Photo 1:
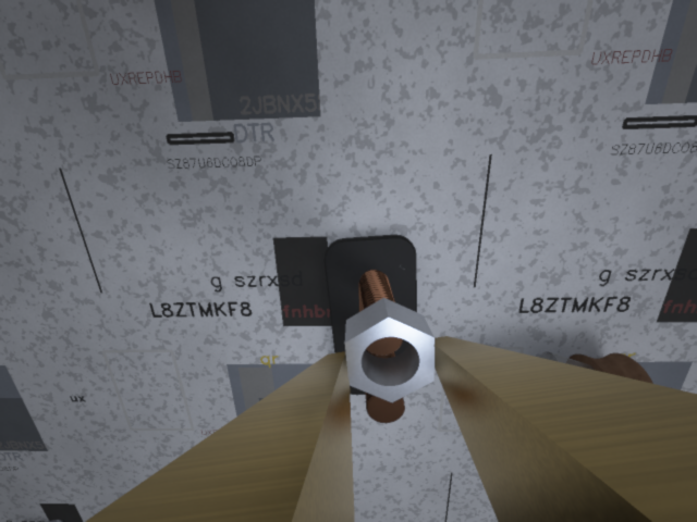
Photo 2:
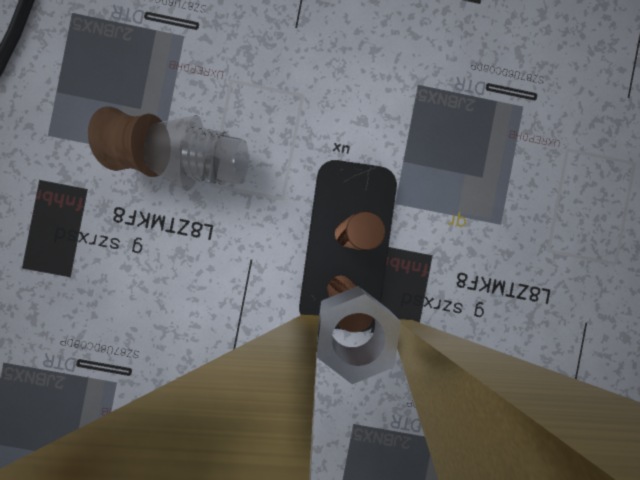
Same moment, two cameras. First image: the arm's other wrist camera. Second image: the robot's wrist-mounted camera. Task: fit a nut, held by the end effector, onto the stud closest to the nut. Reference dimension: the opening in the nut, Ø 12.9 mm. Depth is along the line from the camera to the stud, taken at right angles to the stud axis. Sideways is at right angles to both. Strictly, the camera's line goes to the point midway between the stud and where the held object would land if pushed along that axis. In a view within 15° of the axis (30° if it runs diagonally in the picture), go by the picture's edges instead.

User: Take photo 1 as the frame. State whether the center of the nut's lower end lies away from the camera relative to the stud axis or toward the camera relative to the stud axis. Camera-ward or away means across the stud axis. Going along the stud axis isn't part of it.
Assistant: Toward
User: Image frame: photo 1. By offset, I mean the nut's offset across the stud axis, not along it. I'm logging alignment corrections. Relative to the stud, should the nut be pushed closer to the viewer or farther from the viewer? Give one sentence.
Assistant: It should be pushed farther from the viewer.
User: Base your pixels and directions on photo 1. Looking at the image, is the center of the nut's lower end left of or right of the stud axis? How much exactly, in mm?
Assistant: Right, 1 mm
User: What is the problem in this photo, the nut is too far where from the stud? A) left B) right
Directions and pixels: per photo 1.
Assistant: B
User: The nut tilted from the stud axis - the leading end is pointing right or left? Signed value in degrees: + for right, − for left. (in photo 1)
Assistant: -0.4
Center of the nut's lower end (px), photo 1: [385, 336]
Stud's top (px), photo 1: [382, 338]
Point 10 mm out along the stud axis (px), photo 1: [385, 362]
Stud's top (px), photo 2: [354, 313]
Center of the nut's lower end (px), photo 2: [352, 324]
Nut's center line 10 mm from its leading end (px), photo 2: [358, 339]
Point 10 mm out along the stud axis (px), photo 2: [360, 324]
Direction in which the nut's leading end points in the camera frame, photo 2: [-0.02, -0.02, 1.00]
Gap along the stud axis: 3 mm
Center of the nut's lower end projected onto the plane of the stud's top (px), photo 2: [350, 321]
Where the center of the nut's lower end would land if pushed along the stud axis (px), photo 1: [384, 330]
